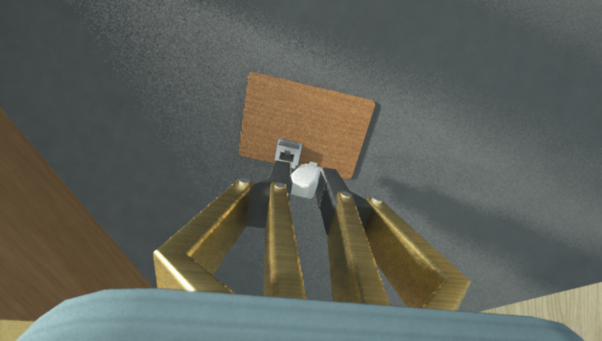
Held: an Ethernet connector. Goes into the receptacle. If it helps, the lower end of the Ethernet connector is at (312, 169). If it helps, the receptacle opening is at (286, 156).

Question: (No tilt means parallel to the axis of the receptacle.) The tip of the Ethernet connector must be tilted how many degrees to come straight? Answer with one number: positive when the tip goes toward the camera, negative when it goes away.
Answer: +6°
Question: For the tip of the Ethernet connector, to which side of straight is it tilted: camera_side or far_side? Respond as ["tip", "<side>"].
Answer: ["tip", "far_side"]
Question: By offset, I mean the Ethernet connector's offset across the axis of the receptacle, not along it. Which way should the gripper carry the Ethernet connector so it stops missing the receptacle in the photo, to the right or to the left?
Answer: It should carry it to the left.
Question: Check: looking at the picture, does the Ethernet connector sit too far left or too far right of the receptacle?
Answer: Too far right
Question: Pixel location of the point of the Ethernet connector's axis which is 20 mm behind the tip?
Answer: (308, 176)
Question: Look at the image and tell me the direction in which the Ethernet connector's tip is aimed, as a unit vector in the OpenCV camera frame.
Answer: [0.18, -0.21, 0.96]
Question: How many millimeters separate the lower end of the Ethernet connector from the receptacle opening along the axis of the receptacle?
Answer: Hard to tell from this far: probably 26 to 45 mm. A closer look would settle it.
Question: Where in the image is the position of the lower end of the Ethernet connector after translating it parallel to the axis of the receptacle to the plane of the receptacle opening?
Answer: (311, 158)
